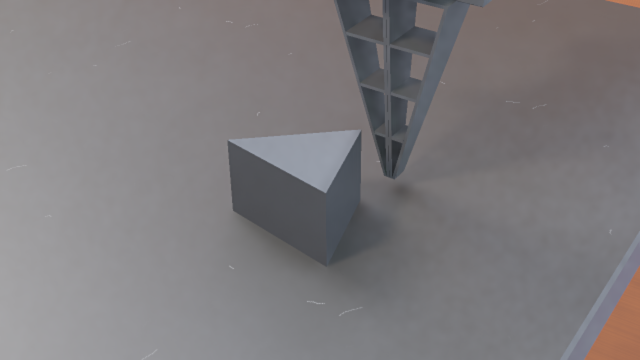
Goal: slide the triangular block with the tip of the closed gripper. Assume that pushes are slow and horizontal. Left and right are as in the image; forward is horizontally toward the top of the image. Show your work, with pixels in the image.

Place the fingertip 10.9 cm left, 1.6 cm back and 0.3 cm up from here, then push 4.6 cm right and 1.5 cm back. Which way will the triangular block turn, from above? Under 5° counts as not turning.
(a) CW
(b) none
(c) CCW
Center of mass: [305, 189]
Path: [185, 187] to [273, 203]
The line of the push goes through the center of mass.
That leaves almost no lever to turn it.
Answer: b
